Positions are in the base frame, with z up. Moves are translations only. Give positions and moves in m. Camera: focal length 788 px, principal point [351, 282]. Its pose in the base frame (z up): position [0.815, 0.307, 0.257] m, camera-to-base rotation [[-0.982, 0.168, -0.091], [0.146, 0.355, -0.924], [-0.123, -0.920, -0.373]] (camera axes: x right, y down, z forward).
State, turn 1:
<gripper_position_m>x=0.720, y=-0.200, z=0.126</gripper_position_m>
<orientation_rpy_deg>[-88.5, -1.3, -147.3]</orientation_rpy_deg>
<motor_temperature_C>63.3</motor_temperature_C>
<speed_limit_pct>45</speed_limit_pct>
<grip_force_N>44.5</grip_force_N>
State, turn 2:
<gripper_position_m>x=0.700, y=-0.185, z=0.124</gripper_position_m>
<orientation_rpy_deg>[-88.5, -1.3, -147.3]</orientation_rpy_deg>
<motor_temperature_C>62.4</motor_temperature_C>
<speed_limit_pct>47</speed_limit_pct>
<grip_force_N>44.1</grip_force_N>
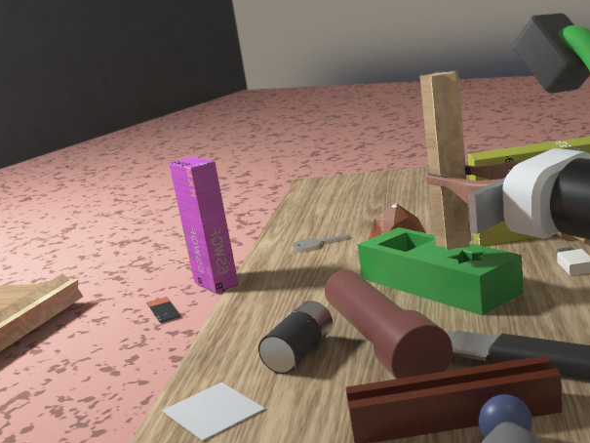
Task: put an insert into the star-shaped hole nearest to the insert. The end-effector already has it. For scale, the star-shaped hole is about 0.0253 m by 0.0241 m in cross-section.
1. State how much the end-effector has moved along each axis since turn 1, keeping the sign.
x=-0.020, y=0.015, z=-0.002
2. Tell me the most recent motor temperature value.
62.4 C
